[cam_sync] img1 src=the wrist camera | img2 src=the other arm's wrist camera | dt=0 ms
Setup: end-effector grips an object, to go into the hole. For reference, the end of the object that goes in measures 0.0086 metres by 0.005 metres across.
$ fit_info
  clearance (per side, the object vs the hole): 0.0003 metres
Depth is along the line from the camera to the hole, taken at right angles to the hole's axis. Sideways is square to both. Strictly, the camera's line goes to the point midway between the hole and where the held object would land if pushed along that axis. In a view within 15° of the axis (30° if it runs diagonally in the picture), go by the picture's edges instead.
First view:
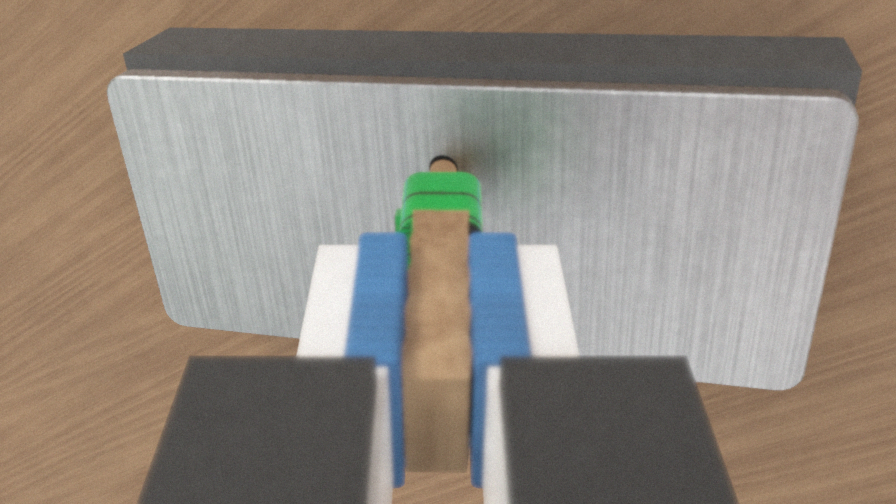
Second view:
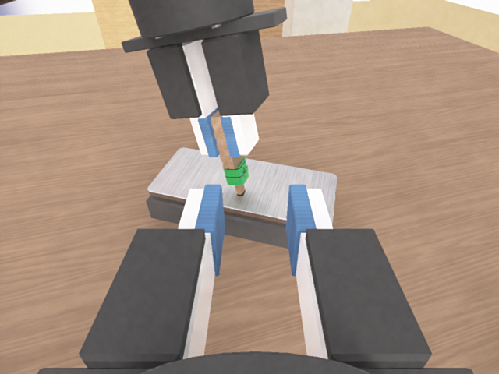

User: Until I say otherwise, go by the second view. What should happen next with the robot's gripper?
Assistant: Tilt the object's rear end 10° right and 9° towards the camera, pivoting on its leading end. Roll it 4° counterclockwise, as seen from its rear end. Then guide it straight in.
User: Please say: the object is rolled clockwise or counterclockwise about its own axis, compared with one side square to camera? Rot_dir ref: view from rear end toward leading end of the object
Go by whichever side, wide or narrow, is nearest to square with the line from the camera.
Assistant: clockwise
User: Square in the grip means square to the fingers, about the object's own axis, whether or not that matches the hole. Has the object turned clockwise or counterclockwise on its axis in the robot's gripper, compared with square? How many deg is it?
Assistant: 0°
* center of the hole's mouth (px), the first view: (444,177)
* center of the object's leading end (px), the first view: (443,179)
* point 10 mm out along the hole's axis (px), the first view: (430,201)
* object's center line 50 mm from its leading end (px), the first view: (437,365)
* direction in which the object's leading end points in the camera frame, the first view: [0.02, -0.59, 0.81]
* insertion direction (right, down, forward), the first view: [0.24, -0.51, 0.83]
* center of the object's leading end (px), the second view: (240,191)
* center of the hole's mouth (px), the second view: (240,192)
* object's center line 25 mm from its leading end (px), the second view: (234,162)
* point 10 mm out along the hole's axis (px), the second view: (240,181)
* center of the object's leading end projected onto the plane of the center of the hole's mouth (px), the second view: (240,192)
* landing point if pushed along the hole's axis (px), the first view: (444,177)
